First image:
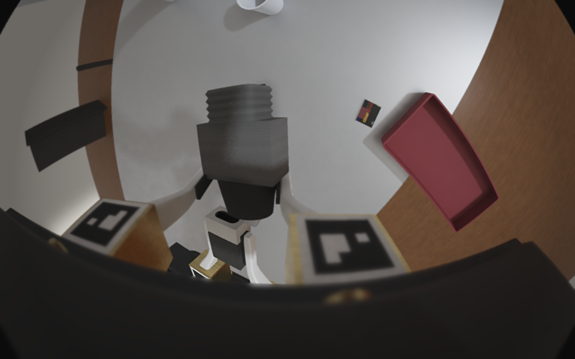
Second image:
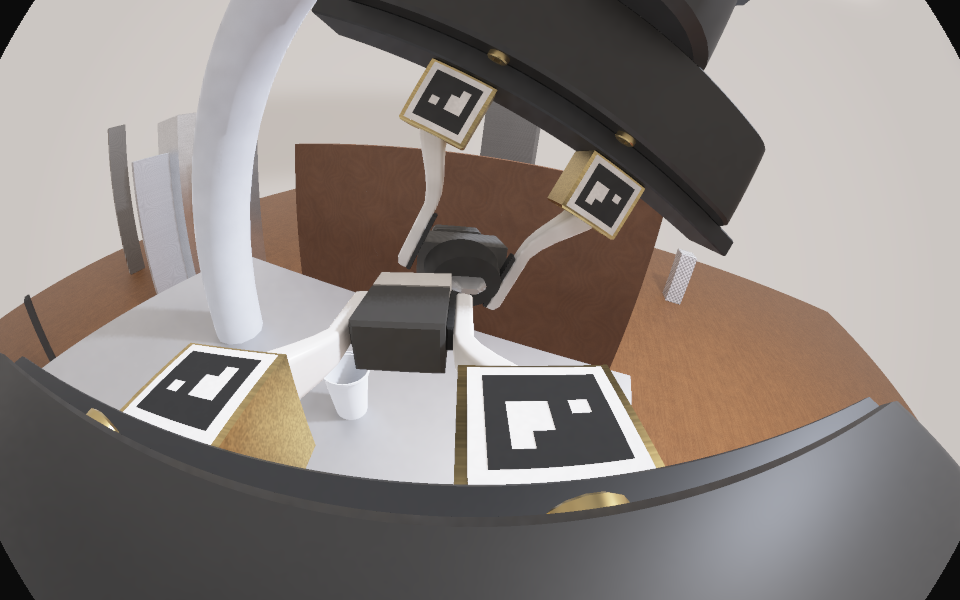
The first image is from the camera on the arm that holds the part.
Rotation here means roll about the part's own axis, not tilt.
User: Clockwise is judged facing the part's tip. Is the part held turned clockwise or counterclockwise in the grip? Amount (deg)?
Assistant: Counterclockwise, 22 degrees
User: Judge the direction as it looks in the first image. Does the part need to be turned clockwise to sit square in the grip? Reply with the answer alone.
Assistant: No
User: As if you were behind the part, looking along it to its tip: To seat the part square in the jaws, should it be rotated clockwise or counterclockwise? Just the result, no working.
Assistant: Counterclockwise
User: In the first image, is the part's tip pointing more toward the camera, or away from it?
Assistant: Away
